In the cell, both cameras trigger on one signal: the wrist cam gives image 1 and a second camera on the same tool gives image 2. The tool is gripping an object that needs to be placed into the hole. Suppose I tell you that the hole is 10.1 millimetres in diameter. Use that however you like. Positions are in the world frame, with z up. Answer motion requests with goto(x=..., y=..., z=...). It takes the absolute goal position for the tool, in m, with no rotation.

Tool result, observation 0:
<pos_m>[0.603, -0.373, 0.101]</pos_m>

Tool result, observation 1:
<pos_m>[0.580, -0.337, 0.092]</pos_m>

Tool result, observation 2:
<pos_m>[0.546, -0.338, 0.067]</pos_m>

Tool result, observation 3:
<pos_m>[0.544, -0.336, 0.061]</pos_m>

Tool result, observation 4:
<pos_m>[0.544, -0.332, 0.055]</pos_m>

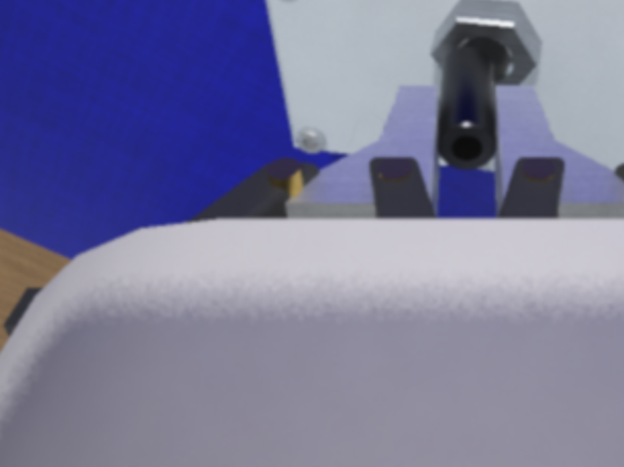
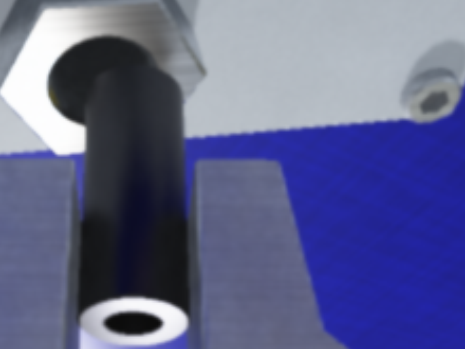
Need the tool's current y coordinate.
-0.332 m
